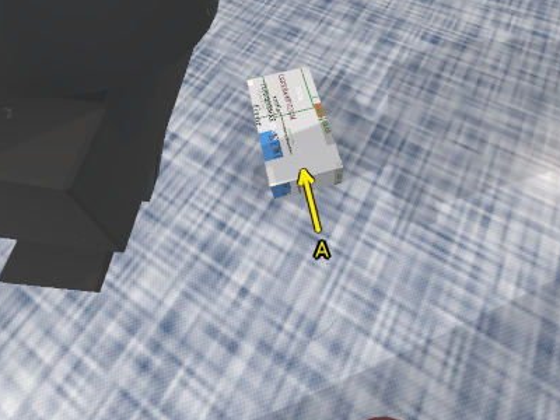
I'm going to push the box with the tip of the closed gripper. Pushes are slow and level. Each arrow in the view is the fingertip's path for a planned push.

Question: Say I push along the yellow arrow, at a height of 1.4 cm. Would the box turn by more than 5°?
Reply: No
